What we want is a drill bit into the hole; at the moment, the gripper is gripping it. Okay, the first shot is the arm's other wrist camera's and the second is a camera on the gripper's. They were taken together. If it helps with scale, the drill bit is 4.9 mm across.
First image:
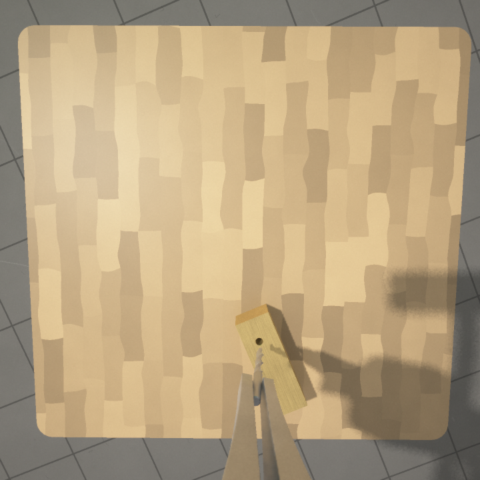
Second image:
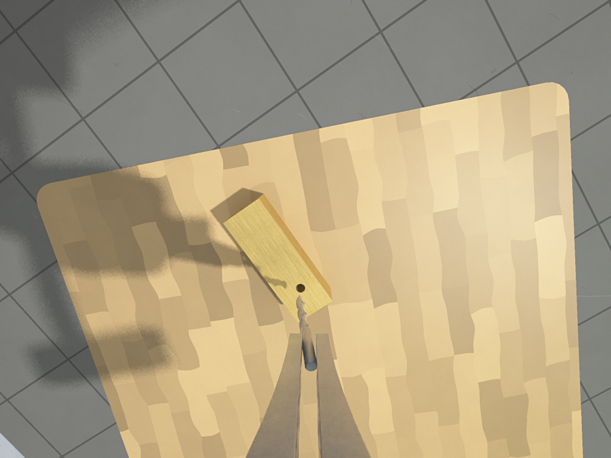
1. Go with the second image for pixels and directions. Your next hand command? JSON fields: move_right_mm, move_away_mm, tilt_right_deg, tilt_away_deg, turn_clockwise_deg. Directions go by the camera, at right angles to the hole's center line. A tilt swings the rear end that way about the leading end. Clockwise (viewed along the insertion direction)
{"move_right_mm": 0.0, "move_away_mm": -0.1, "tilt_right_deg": -6, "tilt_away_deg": -1, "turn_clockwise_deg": 0}
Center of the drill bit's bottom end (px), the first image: (260, 351)
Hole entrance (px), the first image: (259, 341)
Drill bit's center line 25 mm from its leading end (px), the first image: (258, 367)
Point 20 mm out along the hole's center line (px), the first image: (260, 353)
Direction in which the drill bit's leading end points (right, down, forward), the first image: [0.09, -0.05, 0.99]
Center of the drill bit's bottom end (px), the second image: (299, 299)
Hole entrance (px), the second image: (300, 288)
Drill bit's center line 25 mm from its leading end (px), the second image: (303, 320)
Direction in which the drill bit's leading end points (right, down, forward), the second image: [-0.10, -0.25, 0.96]
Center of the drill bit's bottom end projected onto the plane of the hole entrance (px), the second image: (300, 288)
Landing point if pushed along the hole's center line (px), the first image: (259, 341)
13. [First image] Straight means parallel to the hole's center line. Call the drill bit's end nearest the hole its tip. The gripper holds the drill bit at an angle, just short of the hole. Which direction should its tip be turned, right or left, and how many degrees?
Left, 5 degrees
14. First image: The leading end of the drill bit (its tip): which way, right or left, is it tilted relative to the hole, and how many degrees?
Right, 5°
